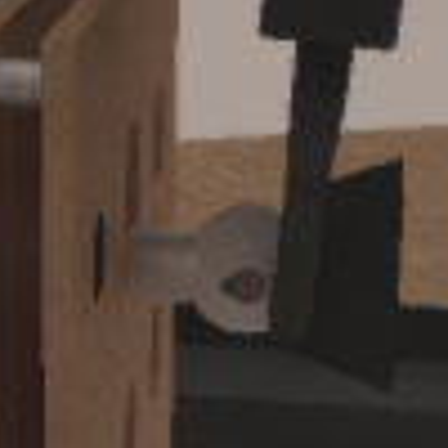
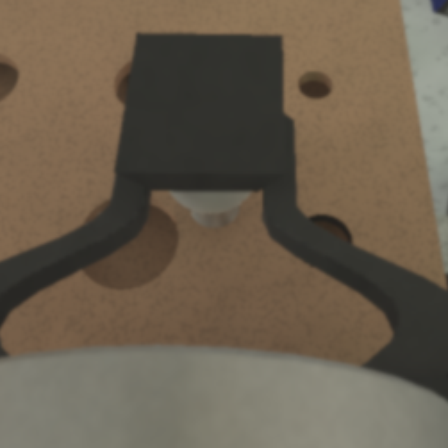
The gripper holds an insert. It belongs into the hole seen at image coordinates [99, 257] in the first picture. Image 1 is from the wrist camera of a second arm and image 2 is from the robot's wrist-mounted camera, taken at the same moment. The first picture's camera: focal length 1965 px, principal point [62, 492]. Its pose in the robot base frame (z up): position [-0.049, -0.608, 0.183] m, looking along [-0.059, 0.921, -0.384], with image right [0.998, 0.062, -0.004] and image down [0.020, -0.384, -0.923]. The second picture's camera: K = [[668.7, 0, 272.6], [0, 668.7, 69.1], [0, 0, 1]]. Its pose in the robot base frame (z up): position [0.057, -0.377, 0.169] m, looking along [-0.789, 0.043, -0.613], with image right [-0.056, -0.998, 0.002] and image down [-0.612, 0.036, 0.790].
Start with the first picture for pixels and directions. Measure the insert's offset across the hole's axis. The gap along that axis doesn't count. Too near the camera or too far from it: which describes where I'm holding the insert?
Too far from it.

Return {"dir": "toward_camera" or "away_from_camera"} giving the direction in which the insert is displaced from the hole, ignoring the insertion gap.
{"dir": "away_from_camera"}

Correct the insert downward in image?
No

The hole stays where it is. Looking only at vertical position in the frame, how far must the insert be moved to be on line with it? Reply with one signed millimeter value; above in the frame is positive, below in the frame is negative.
+0.6 mm
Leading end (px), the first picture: [128, 263]
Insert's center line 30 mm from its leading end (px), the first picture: [360, 271]
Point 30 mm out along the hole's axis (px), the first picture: [351, 266]
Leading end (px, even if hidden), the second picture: [215, 205]
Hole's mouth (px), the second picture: [323, 241]
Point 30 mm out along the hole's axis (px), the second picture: [340, 158]
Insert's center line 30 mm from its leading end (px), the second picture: [206, 115]
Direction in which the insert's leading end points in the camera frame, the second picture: [-0.03, 0.61, 0.79]
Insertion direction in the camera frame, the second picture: [-0.03, 0.61, 0.79]
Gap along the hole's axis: 1.2 mm
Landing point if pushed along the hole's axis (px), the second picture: [215, 208]
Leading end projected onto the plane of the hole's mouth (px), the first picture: [118, 263]
